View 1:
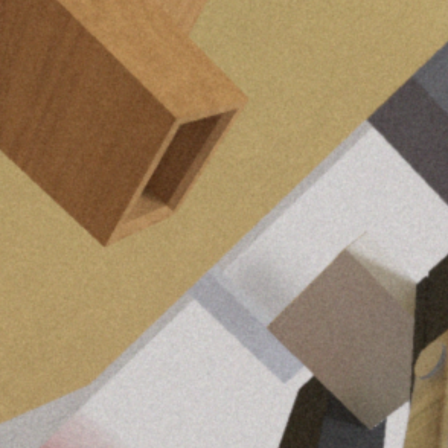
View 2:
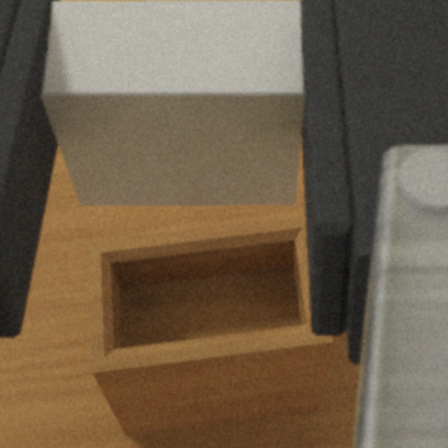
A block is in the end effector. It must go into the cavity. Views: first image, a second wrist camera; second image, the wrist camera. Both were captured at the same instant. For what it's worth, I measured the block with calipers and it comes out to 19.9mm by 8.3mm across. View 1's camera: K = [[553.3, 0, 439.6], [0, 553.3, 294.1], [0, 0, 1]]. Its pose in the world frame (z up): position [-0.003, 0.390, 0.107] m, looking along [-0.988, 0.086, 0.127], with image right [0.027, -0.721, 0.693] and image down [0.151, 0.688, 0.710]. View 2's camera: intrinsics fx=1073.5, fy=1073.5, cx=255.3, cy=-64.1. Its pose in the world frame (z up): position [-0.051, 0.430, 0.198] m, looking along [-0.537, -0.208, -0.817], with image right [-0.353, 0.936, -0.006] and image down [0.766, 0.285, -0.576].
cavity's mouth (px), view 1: (176, 174)
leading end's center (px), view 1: (315, 279)
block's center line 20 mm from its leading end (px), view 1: (406, 371)
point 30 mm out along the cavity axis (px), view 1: (330, 325)
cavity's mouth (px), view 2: (206, 290)
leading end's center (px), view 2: (189, 164)
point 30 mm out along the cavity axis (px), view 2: (192, 185)
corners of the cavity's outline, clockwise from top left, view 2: (109, 259), (295, 237), (307, 322), (113, 346)
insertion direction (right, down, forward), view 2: [0.01, 0.58, 0.82]
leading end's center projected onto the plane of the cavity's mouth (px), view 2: (201, 248)
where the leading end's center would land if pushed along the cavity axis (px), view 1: (199, 164)
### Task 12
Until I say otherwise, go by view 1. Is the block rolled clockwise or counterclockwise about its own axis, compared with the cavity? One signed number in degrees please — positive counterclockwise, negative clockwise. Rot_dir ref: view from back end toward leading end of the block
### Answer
-7
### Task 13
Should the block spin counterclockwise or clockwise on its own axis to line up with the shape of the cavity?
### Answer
counterclockwise
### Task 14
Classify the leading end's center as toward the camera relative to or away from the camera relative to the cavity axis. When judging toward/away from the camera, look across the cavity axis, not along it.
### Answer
away
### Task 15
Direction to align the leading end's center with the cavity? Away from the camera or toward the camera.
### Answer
toward
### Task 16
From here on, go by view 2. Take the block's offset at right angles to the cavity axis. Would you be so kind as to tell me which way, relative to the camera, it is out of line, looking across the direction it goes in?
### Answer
Away from the camera
